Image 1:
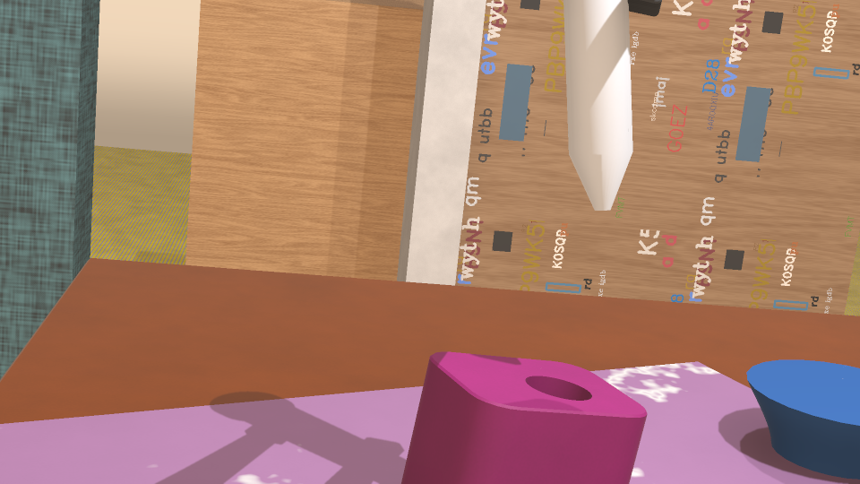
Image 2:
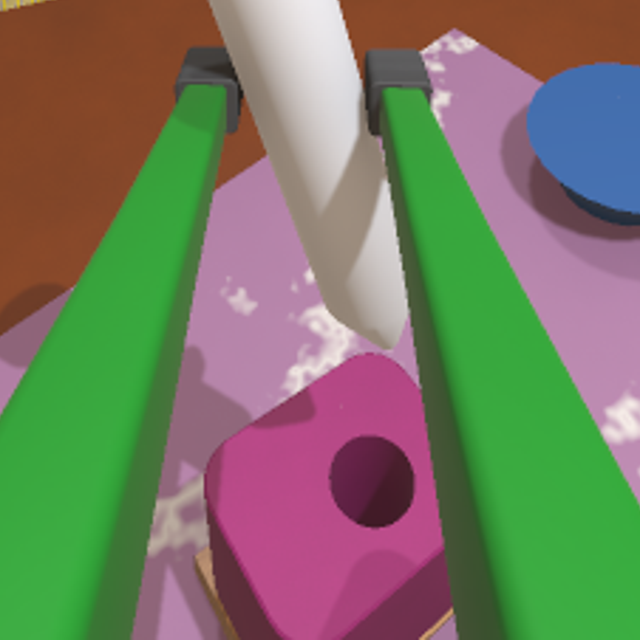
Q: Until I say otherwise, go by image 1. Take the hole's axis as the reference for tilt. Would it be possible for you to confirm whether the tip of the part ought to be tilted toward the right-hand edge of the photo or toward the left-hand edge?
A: It ought to be tilted toward the left-hand edge.

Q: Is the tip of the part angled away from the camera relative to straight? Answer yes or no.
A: no

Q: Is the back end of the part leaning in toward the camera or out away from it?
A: away
